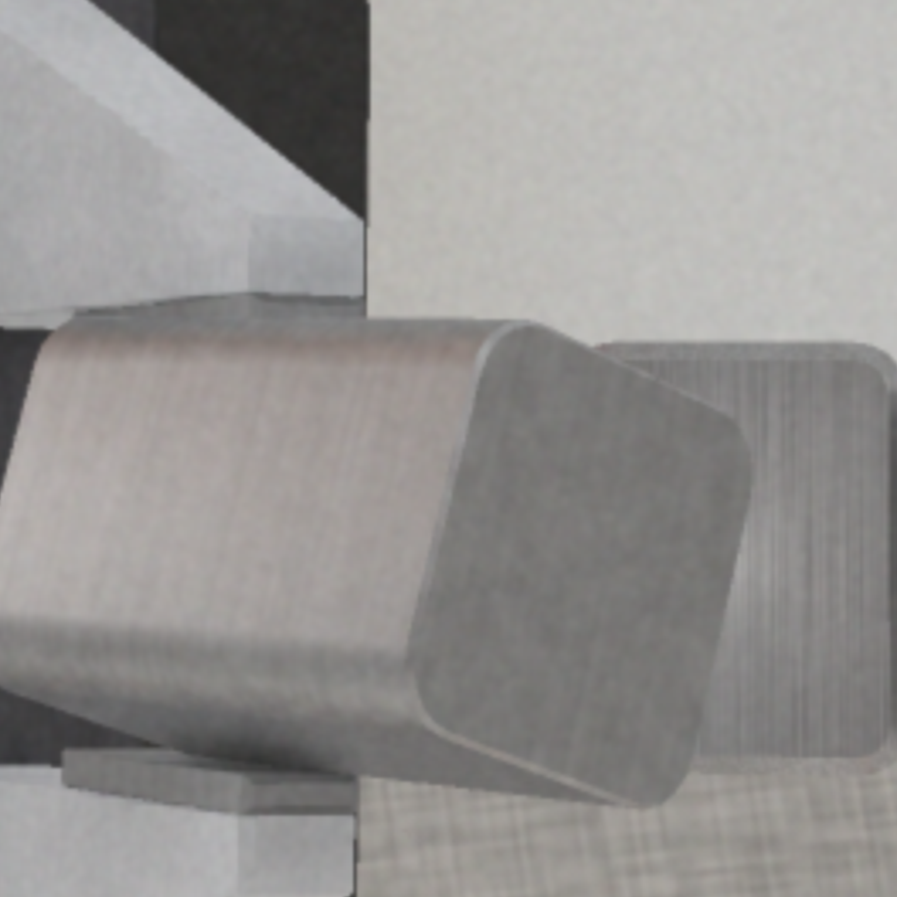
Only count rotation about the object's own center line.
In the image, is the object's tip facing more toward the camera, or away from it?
Toward
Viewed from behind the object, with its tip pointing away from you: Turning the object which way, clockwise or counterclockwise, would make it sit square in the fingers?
Clockwise
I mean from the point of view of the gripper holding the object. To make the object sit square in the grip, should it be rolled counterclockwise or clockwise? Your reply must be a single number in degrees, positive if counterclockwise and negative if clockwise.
-15.7
